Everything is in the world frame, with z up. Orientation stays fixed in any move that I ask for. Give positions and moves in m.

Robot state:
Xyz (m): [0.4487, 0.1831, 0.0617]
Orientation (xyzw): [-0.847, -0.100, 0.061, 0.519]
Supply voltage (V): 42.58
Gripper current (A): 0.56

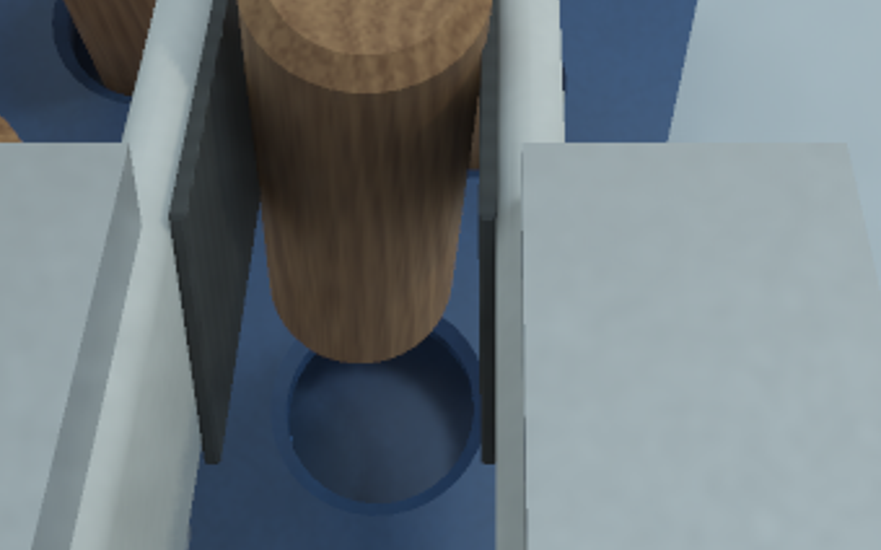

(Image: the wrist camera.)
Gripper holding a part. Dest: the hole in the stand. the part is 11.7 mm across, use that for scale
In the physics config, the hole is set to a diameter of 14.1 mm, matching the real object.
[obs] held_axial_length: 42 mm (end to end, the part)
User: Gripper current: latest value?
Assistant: 0.56 A
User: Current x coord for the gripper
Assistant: 0.4487
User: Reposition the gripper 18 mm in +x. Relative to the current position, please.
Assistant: [0.0180, 0.0000, 0.0000]
